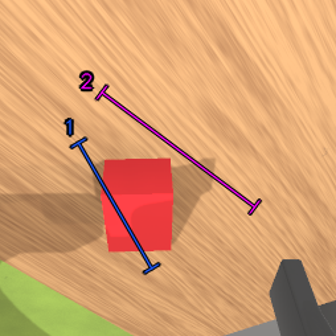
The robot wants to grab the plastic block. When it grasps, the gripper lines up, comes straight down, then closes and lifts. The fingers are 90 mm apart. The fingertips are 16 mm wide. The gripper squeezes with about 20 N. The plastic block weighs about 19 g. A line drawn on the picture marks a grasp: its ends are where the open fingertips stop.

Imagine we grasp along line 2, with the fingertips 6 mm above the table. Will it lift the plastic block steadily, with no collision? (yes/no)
no
